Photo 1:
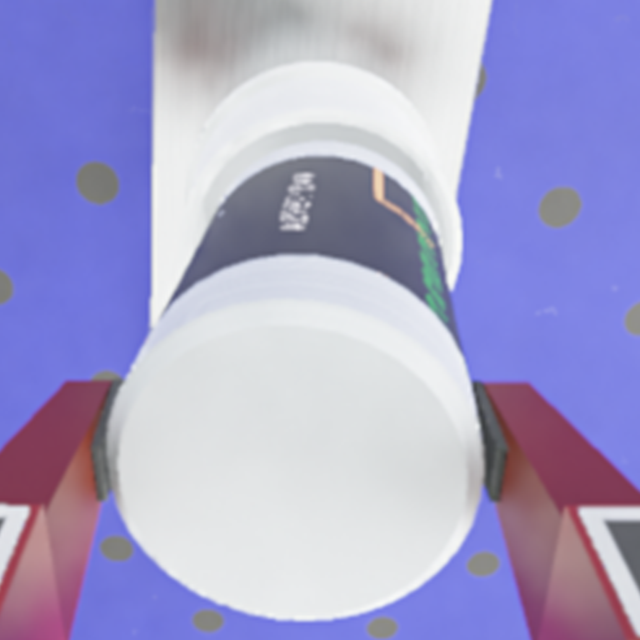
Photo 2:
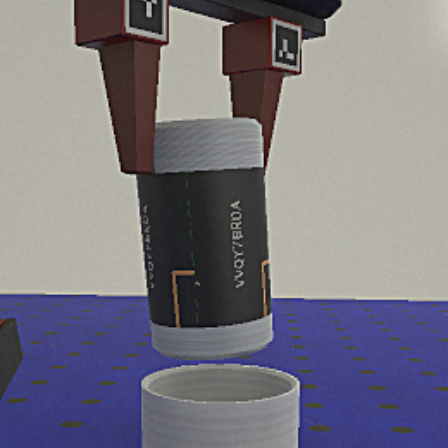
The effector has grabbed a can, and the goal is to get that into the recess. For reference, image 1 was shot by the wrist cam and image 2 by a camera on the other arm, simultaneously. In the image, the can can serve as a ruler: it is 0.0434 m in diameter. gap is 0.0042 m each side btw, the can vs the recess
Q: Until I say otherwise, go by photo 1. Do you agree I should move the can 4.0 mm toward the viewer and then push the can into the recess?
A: Not yet. That move goes the wrong way. Swing the can's rear end 5 degrees to the right, pivoting on its leading end. Shift the can 4.0 mm away from the viewer. Then slide it straight in.
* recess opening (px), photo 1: (319, 253)
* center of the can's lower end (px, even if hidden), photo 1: (323, 256)
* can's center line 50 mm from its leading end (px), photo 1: (305, 377)
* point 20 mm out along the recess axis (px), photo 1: (323, 292)
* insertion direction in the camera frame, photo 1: [0.00, -0.50, 0.86]
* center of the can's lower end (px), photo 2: (213, 345)
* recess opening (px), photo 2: (220, 381)
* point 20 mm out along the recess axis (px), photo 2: (221, 326)
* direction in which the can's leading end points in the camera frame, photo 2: [0.06, 0.97, 0.24]
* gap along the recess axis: 12.6 mm
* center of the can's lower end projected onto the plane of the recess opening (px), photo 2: (213, 379)
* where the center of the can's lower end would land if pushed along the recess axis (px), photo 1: (320, 234)
